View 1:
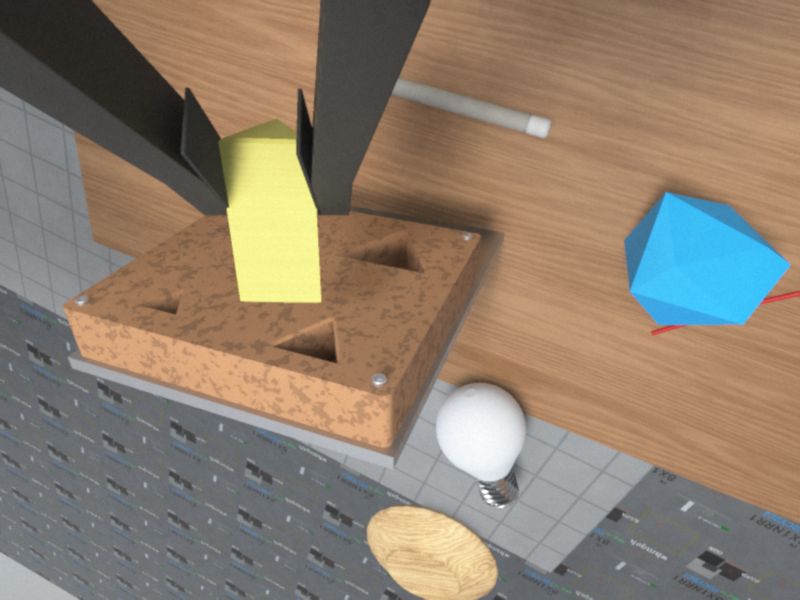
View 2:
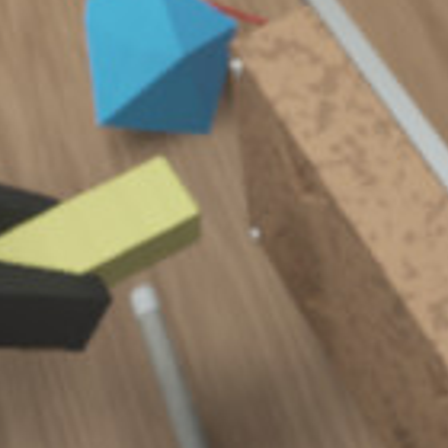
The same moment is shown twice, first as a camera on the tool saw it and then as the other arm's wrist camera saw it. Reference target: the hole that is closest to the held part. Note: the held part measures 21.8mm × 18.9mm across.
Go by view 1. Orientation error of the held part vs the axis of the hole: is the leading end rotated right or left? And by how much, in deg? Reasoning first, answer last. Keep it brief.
Leading end at [284, 291]
30 mm back along its center line: [275, 191]
If it were straight, that would be at [272, 191]
The difference has a component of 2.5 px right
At about 4.04 px/mm, that's 2.5 / 4.04 = 0.6 mm
Its back end leans asin(0.6 / 30) = 1° that way, so its leading end points left
So: left, 1°
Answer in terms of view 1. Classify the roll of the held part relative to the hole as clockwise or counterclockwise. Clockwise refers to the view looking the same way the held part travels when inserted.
counterclockwise
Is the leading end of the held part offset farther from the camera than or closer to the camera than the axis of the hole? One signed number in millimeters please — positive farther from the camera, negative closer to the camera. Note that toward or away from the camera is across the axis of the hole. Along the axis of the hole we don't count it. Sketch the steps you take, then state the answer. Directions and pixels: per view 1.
View 1: leading end at [284, 291], hole at [314, 340]
View 2: leading end at [189, 201], hole at [298, 173]
Let g be the gap along the axis, d the offset away from view 1's camera, and s the offset to the right in view 1
s ≈ -7.3 mm
In view 1 it looks 14.7 mm out along the axis: 0.8 g + 0.61 d + 0.01 s = 14.7
In view 2 it looks -6.1 mm across the axis (down is positive): 0.83 d - 0.56 s = -6.1
Solving: g = 27.8 mm, d = -12.3 mm
So: -12.3
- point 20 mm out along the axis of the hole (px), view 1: [309, 289]
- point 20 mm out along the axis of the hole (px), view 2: [225, 213]
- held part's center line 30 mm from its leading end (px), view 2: [64, 265]
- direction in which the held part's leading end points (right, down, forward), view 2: [0.87, -0.42, 0.28]
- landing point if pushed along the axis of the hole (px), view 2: [296, 144]
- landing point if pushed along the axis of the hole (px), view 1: [293, 367]
